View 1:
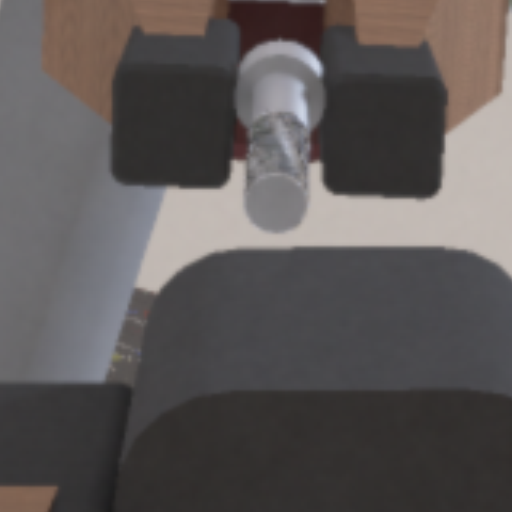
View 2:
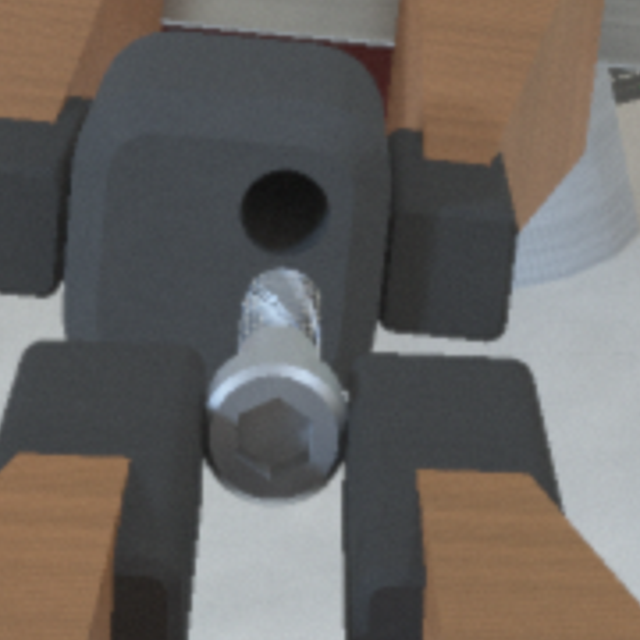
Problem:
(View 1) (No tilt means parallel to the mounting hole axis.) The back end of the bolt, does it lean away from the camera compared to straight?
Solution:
No
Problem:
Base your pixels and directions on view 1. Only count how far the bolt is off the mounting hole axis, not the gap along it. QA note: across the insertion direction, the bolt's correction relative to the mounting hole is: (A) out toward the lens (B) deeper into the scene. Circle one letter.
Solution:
B
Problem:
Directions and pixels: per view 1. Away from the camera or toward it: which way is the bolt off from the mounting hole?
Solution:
toward
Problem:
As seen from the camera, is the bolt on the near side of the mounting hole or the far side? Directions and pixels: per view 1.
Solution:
near
